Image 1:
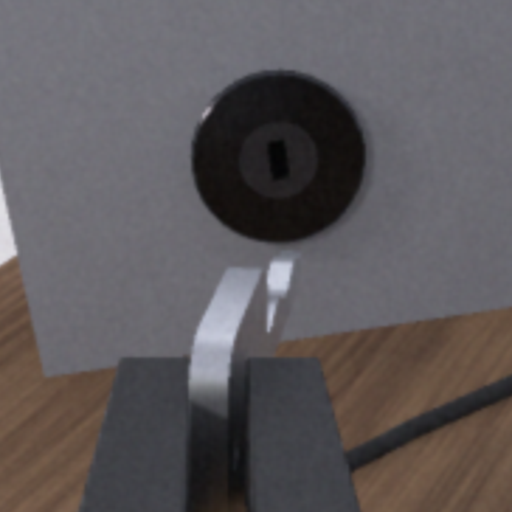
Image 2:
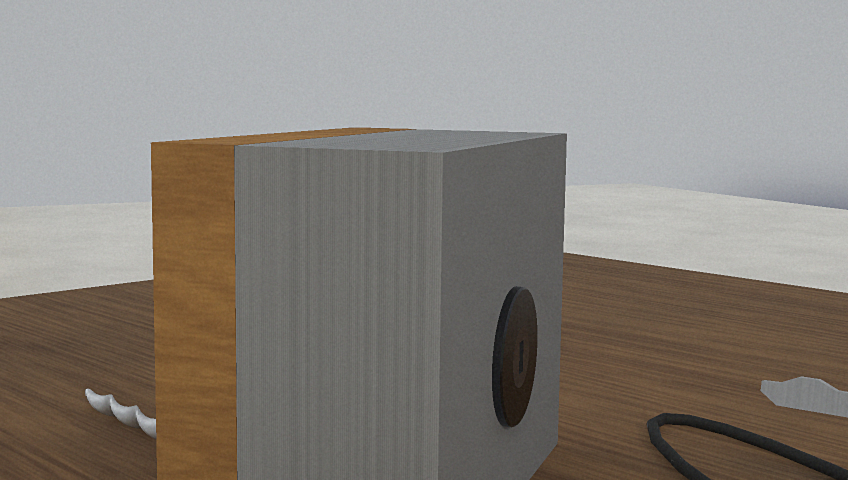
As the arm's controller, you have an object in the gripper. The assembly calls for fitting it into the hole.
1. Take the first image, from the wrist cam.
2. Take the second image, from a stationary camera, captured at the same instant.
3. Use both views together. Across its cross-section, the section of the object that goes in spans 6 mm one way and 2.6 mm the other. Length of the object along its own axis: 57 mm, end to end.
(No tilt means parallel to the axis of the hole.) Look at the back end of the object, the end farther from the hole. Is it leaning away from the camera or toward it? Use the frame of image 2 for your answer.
Toward it
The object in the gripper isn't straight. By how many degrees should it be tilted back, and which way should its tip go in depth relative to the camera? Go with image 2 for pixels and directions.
10°, tip toward the camera
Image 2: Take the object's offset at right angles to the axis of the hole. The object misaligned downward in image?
Yes
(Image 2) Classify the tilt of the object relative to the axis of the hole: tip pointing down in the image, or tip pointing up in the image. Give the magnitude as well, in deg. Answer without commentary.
Up, 4°
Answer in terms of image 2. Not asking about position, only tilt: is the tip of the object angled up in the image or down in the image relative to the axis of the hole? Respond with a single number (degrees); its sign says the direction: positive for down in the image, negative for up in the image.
-4
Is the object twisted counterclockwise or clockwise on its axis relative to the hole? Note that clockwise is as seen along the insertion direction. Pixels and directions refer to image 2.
Clockwise
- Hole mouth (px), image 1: x=278, y=160
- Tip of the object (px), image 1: x=291, y=257
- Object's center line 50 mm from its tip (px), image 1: x=222, y=437
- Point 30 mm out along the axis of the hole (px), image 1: x=286, y=216
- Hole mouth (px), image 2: x=520, y=357
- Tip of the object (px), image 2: x=762, y=385
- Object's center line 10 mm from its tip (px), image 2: x=820, y=394
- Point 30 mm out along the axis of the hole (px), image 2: x=678, y=371
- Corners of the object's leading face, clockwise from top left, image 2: x=761, y=380, x=765, y=380, x=763, y=389, x=760, y=390
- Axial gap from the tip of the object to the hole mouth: 45.0 mm
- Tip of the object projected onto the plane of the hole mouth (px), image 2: x=520, y=362
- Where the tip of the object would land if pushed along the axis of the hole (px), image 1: x=278, y=166
